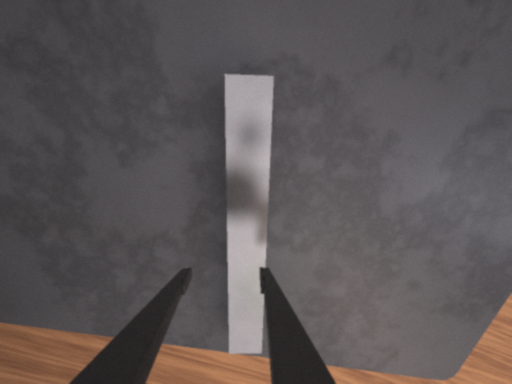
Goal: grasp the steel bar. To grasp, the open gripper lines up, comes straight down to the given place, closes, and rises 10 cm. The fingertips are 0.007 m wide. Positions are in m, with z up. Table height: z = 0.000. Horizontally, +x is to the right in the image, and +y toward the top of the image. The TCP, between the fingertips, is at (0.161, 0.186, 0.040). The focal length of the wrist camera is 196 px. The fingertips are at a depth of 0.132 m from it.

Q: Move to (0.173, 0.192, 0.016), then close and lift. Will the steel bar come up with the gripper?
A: Yes

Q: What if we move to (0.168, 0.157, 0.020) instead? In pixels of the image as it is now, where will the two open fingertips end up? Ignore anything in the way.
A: (210, 286) and (266, 286)

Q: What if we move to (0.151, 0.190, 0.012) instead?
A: (188, 245) and (245, 244)

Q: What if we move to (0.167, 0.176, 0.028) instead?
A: (205, 272) and (265, 271)

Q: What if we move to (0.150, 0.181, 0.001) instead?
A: (191, 247) and (244, 246)

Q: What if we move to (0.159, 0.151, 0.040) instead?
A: (193, 313) and (256, 312)
